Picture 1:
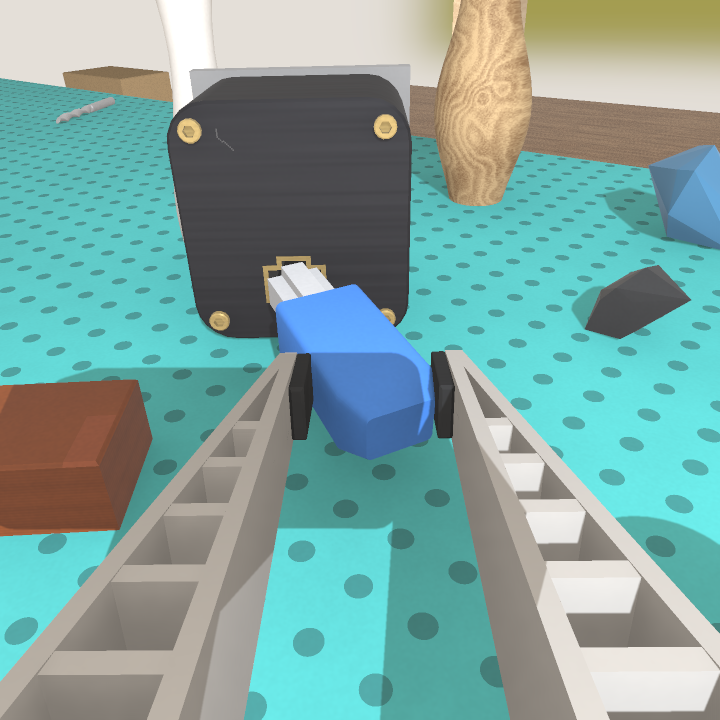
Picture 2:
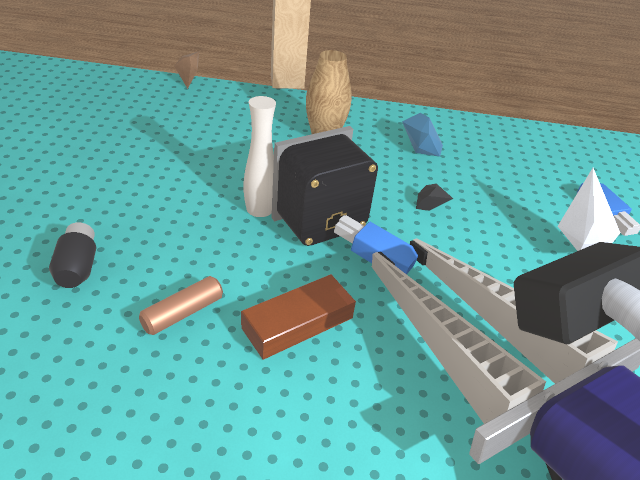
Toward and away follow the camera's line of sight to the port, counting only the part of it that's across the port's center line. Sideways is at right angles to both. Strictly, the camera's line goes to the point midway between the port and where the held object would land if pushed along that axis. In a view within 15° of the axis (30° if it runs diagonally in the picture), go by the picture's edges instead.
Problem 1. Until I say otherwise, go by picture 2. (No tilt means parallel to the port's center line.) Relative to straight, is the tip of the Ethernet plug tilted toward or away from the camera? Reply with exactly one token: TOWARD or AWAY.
TOWARD
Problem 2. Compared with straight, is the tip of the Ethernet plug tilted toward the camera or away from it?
The tip is tilted 21° toward the camera.
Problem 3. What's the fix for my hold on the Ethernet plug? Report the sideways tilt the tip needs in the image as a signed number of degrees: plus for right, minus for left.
17°
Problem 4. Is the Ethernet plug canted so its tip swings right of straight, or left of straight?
Left
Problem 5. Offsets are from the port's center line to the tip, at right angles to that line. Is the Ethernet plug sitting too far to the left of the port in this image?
No
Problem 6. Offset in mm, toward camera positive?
1 mm
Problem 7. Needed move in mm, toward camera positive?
-1 mm
